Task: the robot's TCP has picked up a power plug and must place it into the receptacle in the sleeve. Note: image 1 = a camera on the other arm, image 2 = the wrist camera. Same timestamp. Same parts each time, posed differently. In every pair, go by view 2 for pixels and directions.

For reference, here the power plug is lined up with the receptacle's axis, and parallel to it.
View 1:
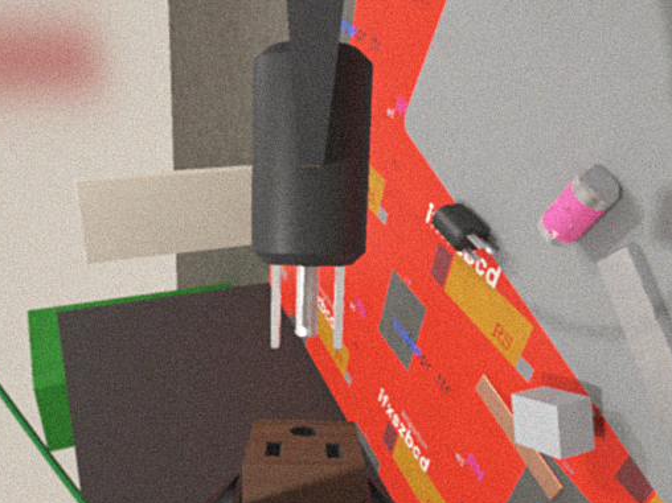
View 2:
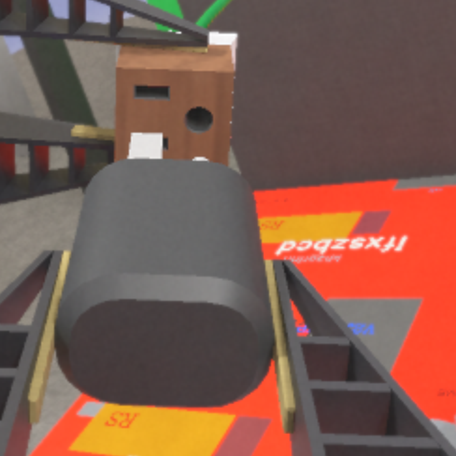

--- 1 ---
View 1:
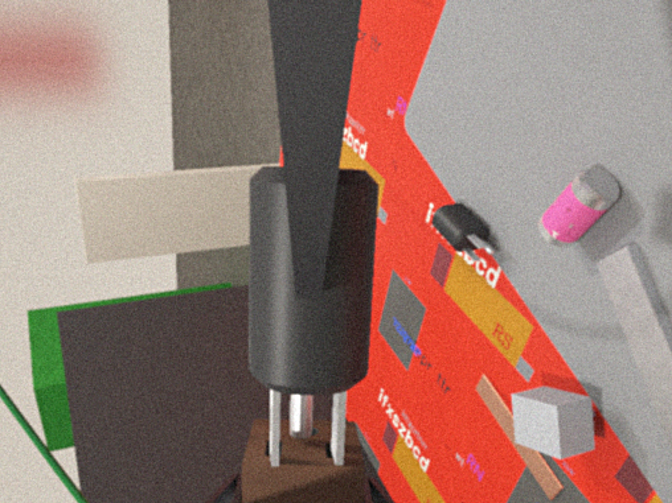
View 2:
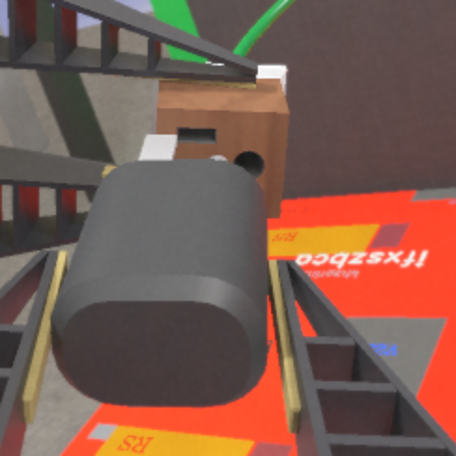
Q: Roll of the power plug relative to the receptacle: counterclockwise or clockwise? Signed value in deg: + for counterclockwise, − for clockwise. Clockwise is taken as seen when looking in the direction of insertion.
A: 6
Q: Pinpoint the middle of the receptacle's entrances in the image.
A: (219, 164)
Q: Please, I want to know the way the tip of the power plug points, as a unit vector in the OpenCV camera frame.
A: [0.10, -0.31, 0.95]

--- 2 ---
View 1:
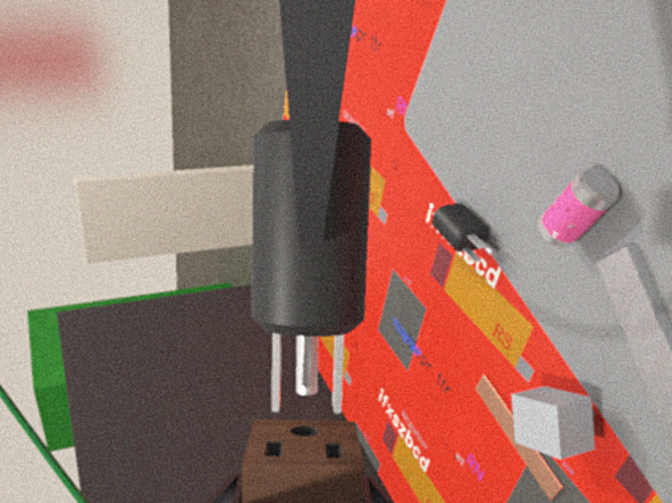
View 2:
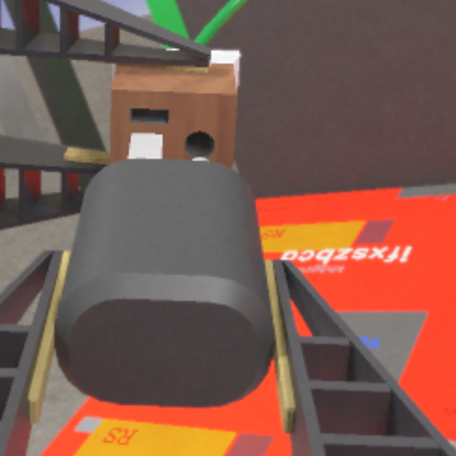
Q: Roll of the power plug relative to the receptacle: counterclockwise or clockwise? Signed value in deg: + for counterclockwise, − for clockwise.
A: 0
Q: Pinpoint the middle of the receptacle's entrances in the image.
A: (172, 144)
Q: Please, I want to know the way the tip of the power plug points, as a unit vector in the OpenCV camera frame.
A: [0.01, -0.30, 0.95]
